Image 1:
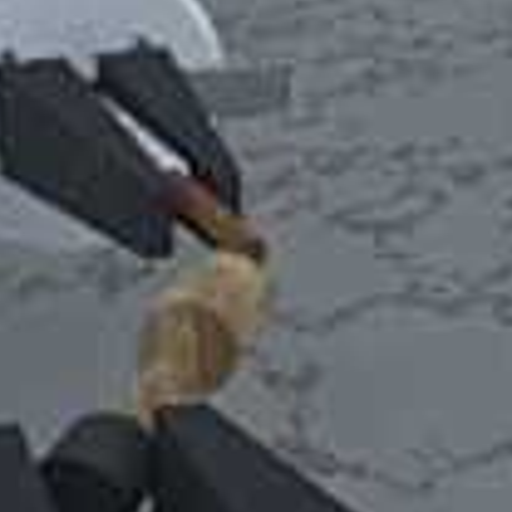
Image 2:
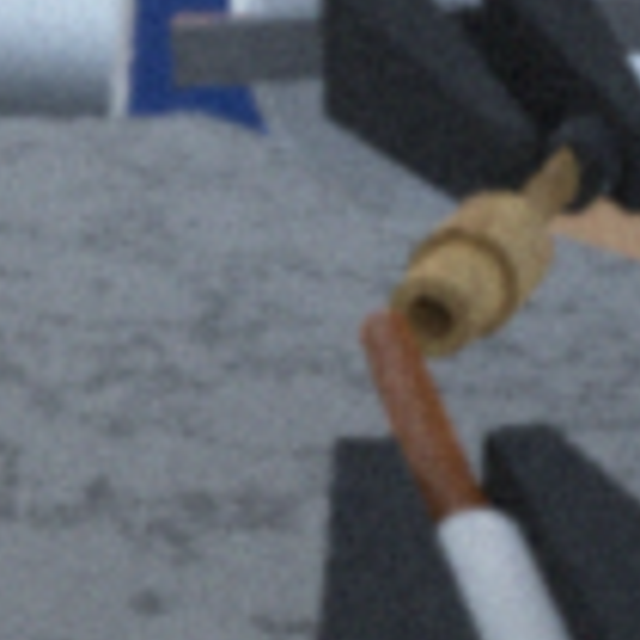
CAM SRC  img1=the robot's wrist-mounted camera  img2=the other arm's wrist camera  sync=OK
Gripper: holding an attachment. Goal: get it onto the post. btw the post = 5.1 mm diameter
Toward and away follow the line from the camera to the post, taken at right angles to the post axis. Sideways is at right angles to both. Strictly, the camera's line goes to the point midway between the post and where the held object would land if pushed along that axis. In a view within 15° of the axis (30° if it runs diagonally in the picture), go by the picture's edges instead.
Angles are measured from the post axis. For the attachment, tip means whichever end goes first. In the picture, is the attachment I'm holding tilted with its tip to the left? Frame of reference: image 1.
No
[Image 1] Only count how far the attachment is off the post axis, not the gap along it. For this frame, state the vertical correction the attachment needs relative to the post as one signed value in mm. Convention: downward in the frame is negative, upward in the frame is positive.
+2.2 mm
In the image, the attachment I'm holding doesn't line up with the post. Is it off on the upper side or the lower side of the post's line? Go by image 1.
lower
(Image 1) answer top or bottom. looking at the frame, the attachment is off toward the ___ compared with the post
bottom
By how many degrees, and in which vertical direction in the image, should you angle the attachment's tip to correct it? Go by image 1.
2° down
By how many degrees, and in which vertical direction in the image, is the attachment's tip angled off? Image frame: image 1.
2° up
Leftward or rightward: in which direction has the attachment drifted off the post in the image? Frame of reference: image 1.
Leftward
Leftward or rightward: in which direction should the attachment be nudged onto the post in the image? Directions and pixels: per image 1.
Rightward
